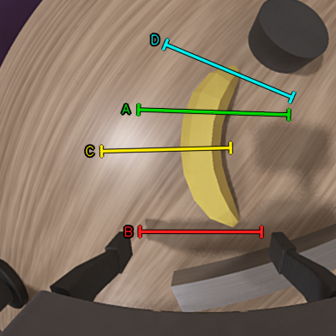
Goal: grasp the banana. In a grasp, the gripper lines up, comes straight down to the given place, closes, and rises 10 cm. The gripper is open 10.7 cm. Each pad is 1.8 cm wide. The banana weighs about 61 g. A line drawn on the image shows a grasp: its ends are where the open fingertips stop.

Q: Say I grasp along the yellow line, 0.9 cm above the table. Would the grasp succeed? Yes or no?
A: Yes
